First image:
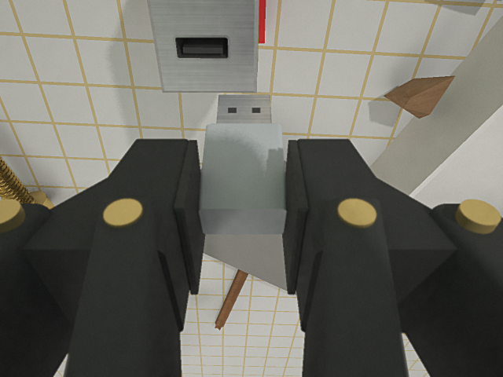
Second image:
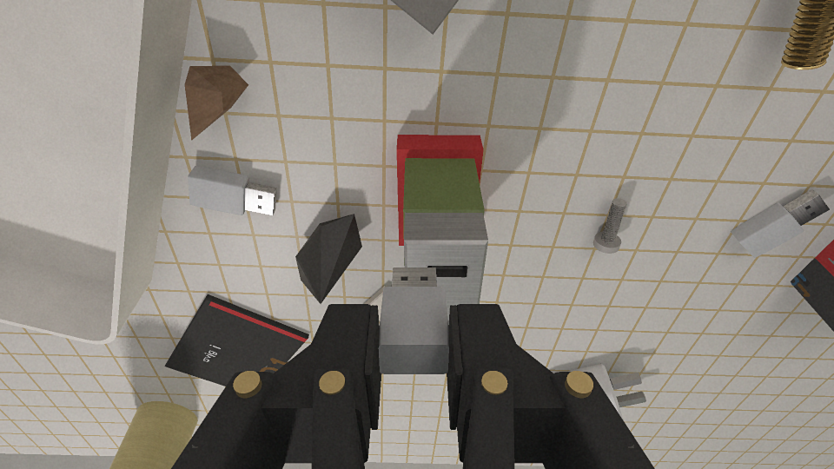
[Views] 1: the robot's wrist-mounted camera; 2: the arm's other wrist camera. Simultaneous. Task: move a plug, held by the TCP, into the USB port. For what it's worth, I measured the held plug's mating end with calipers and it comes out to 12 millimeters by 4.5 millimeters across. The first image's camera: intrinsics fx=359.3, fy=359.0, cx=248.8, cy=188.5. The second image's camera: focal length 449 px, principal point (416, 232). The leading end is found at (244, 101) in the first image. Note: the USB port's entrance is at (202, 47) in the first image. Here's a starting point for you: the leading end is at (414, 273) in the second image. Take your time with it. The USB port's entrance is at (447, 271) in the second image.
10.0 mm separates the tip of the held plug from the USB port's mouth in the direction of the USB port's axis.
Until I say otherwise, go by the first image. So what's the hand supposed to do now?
Tilt the plug's rear end 11° towards the camera, pivoting on its leading end. Move the plug 12 mm left and 7 mm towards the camera. Then slide it straight in.
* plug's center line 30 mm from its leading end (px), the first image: (243, 206)
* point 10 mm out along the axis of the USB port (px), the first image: (197, 64)
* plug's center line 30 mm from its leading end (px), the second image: (413, 348)
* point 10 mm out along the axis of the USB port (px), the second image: (449, 295)
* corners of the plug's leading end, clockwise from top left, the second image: (392, 266), (435, 266), (435, 280), (393, 280)
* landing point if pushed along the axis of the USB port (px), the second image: (414, 249)
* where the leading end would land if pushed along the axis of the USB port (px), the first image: (244, 83)
